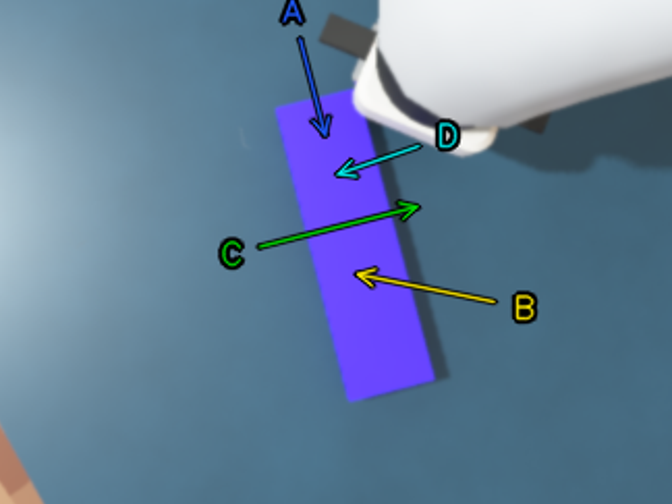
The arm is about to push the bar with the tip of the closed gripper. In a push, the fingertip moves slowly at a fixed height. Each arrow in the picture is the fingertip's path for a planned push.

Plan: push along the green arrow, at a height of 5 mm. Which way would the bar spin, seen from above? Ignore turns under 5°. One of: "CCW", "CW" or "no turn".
CW
